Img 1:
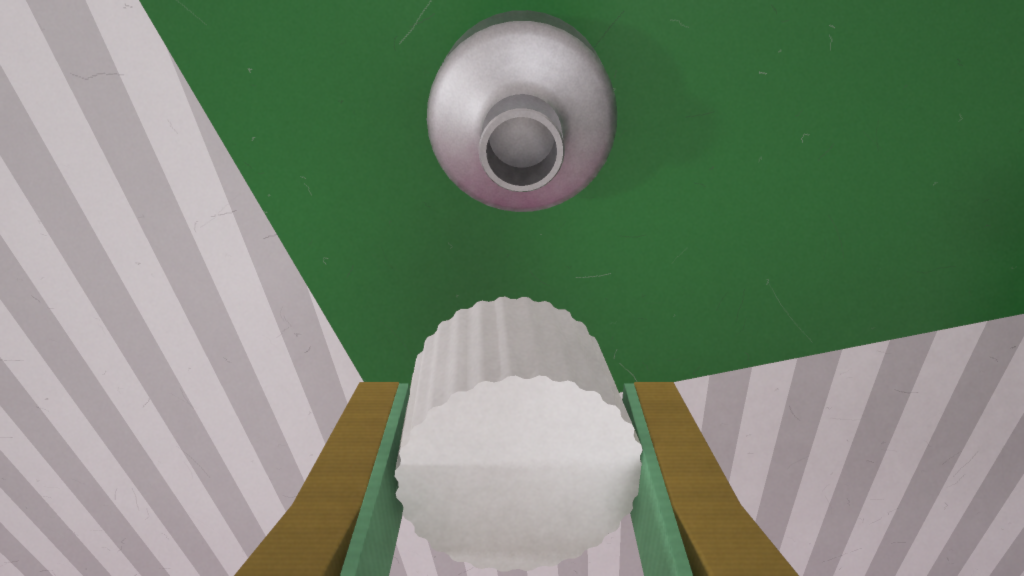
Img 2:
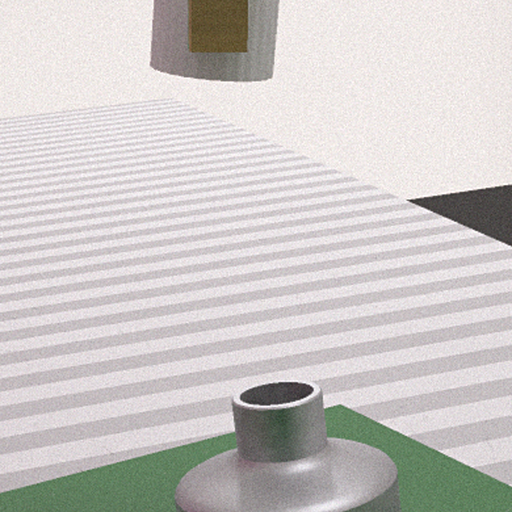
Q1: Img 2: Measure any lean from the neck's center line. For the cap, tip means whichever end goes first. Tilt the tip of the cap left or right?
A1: Right
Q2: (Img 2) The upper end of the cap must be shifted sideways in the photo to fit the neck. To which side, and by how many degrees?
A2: Left, 11°
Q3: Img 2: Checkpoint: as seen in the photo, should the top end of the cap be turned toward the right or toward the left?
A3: left
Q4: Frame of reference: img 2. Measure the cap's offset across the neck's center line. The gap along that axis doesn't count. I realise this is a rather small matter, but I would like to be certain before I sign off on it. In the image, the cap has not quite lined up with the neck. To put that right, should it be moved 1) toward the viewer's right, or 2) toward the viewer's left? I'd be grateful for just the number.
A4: 1
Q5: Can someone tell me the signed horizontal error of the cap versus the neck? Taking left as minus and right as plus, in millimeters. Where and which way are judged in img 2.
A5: -8 mm
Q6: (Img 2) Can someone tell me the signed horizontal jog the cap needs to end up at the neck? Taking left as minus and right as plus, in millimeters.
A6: +8 mm
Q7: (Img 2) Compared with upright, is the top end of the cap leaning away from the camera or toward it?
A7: toward
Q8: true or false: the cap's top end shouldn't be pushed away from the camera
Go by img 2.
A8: false
